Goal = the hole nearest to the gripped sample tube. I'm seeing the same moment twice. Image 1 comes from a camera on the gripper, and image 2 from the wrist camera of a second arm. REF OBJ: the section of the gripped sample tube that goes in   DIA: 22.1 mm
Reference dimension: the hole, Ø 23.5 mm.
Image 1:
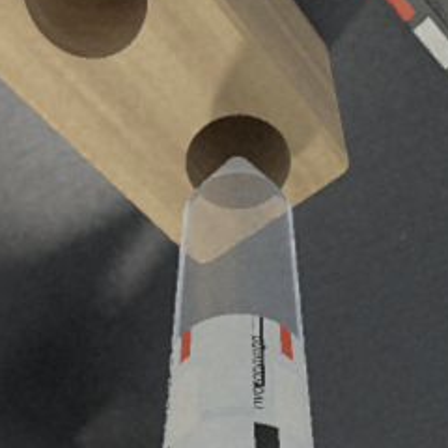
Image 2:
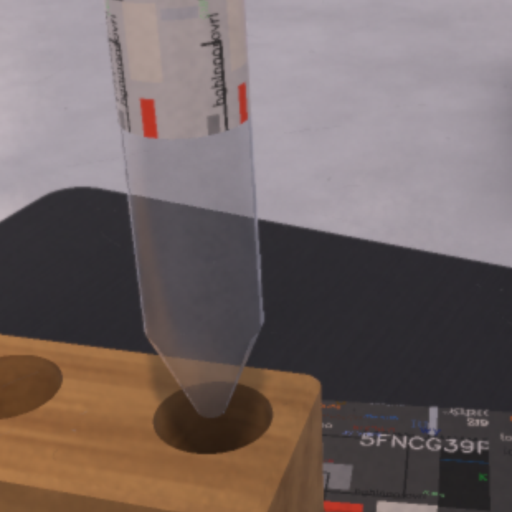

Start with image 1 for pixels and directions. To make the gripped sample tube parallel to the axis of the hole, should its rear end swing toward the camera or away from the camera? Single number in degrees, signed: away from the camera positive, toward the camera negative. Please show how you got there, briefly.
Tip at (237, 168)
50 mm back along its center line: (237, 322)
If it were straight, that would be at (237, 323)
The difference has a component of 0.6 px toward the camera
At about 4.21 px/mm, that's 0.6 / 4.21 = 0.1 mm
Its rear end leans asin(0.1 / 50) = 0° that way
=> 0

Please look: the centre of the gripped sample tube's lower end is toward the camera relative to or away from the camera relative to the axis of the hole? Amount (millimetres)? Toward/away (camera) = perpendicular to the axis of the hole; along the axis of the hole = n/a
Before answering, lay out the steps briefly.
Image 1: tip at (237, 168), hole at (237, 164)
Image 2: tip at (211, 409), hole at (213, 416)
Let g be the gap along the axis, d the offset away from image 1's camera, and s the offset to the right in image 1
s ≈ -0.1 mm
In image 1 it looks 0.8 mm out along the axis: 0.51 g + 0.86 d = 0.8
In image 2 it looks 1.3 mm out along the axis: 0.81 g - 0.52 d + 0.29 s = 1.3
Solving: g = 1.6 mm, d = 0.0 mm
=> 0.0 mm

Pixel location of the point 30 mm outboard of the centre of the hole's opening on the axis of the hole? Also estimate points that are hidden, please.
(238, 247)

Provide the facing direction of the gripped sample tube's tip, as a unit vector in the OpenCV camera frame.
[0.03, -0.75, 0.67]

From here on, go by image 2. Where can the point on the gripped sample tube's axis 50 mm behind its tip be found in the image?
(190, 170)

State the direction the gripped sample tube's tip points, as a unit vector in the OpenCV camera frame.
[0.05, 0.88, 0.48]

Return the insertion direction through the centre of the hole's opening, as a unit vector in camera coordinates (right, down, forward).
[0.05, 0.88, 0.48]

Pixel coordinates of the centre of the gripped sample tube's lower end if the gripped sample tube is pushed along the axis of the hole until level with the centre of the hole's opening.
(212, 416)

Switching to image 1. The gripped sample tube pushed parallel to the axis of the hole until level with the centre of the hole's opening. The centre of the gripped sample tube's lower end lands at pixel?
(237, 164)
